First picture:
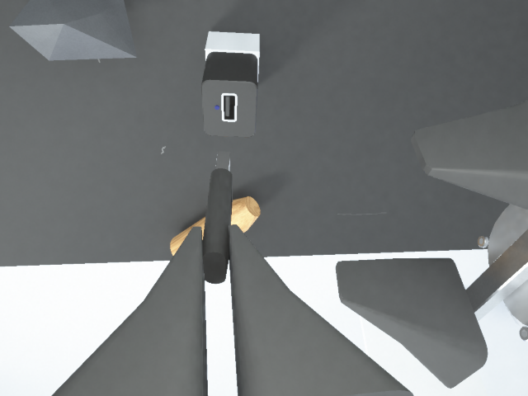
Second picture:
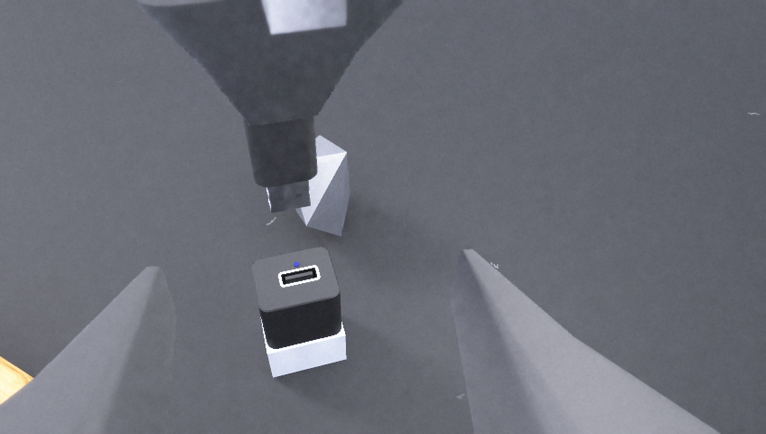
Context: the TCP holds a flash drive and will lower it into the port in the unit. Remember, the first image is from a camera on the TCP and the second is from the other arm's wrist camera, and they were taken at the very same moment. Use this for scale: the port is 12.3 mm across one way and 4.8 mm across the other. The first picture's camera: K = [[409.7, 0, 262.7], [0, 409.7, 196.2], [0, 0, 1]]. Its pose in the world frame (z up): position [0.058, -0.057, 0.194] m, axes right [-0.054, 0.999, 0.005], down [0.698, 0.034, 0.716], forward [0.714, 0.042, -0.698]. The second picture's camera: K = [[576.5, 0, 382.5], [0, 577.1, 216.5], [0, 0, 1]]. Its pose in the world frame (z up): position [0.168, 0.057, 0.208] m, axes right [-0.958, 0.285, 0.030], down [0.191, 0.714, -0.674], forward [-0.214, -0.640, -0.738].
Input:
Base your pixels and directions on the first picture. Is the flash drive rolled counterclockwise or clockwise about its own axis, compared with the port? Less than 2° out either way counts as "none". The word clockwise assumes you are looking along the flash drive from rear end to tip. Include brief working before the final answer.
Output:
Across its tip, its midline runs from [217, 163] to [230, 164]
Matched to the port, that would run from [217, 163] to [230, 164]
So it's rolled about 0°
Answer: none
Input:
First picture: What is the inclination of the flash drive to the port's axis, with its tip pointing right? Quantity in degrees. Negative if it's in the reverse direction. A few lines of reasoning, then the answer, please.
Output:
Tip at [224, 163]
30 mm back along its center line: [218, 227]
If it were straight, that would be at [218, 227]
The difference has a component of 0.1 px right
At about 3.22 px/mm, that's 0.1 / 3.22 = 0.0 mm
Its rear end leans asin(0.0 / 30) = 0° that way
Answer: 0
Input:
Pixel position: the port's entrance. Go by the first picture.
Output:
[229, 107]
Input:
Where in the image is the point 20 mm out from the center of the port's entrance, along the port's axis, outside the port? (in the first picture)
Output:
[226, 136]
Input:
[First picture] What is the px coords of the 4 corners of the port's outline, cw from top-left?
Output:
[223, 94], [234, 95], [234, 120], [223, 119]
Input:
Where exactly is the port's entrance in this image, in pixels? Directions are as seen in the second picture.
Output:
[299, 276]
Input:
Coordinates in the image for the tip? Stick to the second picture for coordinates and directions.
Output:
[290, 204]
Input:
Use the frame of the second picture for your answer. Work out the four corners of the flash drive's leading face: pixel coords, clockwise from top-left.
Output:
[269, 203], [308, 196], [311, 206], [271, 213]
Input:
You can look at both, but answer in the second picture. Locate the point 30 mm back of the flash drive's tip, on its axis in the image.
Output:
[280, 126]
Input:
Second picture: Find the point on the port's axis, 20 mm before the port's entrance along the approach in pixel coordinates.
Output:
[294, 239]
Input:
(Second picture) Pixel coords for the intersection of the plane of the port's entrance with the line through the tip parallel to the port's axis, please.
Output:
[299, 276]
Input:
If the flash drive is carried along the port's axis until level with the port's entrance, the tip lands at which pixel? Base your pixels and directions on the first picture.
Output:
[229, 107]
